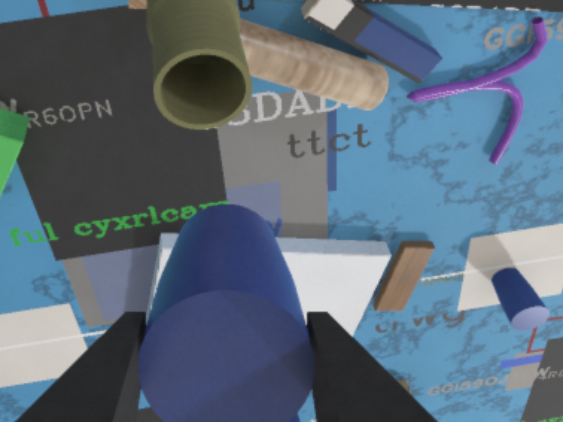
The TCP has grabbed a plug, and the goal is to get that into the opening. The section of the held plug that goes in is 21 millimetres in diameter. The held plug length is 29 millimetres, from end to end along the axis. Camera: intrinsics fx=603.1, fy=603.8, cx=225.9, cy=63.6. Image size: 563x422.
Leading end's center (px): [226, 250]
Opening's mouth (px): [203, 90]
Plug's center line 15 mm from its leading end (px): [226, 303]
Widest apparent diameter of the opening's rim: 86 px
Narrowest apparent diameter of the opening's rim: 69 px
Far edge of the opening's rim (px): [208, 124]
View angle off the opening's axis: 36°
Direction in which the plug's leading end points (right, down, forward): [0.00, -0.22, 0.98]
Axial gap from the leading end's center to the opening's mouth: 52.3 mm
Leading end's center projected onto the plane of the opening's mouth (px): [201, 78]
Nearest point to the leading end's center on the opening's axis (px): [227, 264]

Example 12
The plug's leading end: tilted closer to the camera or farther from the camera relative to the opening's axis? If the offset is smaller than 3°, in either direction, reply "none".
Farther

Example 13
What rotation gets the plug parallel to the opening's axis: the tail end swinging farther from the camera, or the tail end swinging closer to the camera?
Farther

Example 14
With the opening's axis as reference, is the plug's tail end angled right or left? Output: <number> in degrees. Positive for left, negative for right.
4

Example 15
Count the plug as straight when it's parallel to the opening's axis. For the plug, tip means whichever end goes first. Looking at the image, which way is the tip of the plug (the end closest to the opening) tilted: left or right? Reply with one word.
right

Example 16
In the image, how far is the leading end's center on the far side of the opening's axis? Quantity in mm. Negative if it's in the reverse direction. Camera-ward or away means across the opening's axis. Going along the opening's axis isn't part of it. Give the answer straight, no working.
-3.7

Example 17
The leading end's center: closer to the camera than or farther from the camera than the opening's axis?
Closer
